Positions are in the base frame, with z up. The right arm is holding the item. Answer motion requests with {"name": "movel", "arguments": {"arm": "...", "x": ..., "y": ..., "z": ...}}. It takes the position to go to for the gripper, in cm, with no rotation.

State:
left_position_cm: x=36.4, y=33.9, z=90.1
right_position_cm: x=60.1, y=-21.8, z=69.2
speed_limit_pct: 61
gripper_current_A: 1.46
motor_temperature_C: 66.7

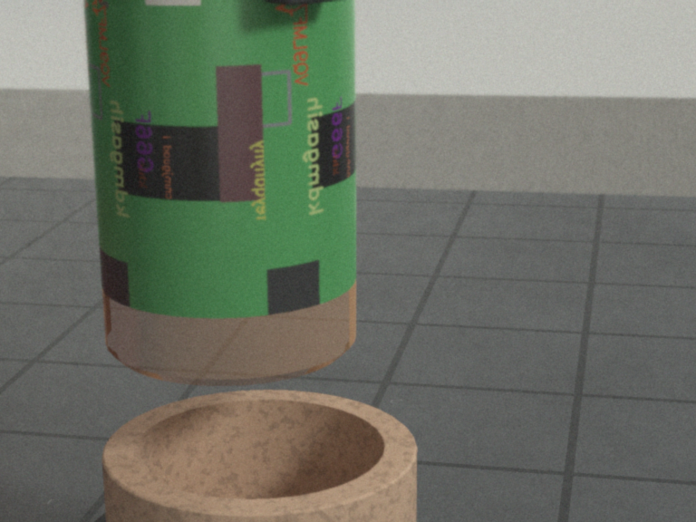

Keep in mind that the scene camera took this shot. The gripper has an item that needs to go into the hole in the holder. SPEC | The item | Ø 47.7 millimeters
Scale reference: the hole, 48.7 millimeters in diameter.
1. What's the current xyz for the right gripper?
x=60.1, y=-21.8, z=69.2

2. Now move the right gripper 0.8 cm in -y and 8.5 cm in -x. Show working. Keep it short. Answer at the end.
Now at x=60.1, y=-21.8, z=69.2
Move by x=-8.5, y=-0.8, z=0.0
x: 60.1 - 8.5 = 51.6
y: -21.8 - 0.8 = -22.6
z: 69.2 + 0.0 = 69.2
Answer: {"name": "movel", "arguments": {"arm": "right", "x": 51.6, "y": -22.6, "z": 69.2}}

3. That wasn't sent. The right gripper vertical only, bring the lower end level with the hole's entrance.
{"name": "movel", "arguments": {"arm": "right", "x": 60.1, "y": -21.8, "z": 67.2}}
